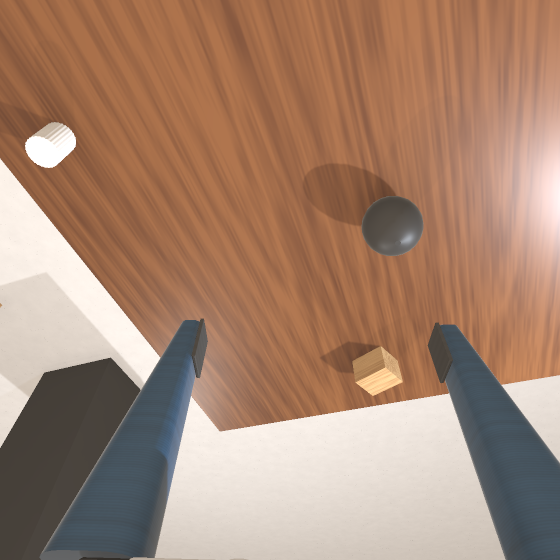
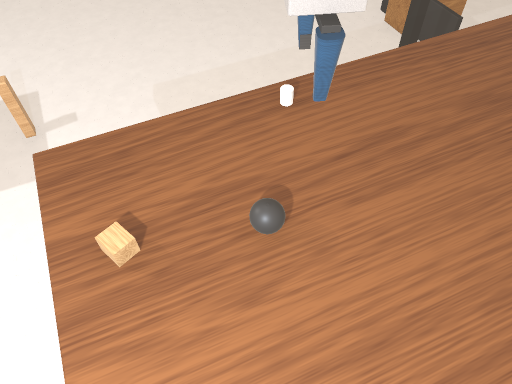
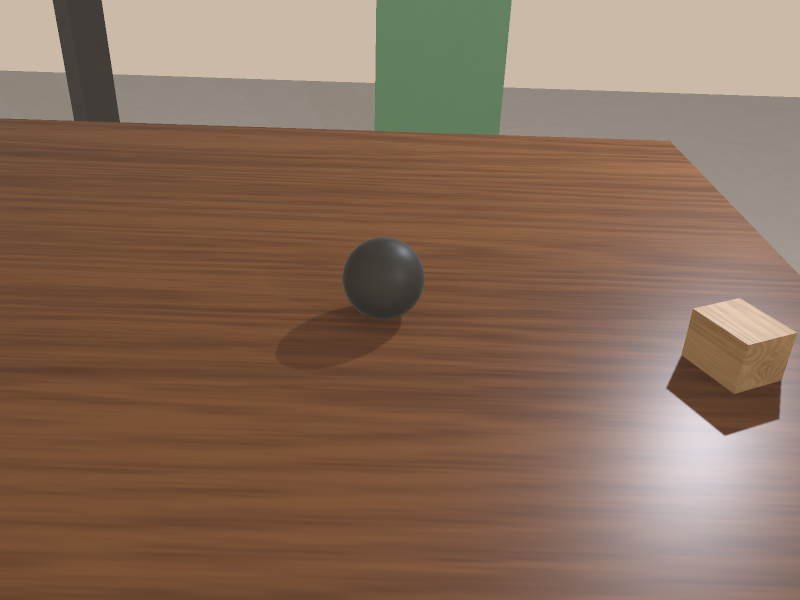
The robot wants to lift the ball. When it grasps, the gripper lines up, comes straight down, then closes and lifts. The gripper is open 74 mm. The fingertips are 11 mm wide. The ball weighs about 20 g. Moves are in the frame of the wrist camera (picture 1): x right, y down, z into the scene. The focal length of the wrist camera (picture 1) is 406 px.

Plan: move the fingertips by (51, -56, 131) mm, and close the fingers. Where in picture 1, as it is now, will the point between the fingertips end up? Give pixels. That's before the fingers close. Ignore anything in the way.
(377, 220)

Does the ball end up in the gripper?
Yes

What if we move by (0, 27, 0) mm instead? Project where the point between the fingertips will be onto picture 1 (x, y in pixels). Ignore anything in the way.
(317, 412)

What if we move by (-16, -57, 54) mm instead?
(272, 194)
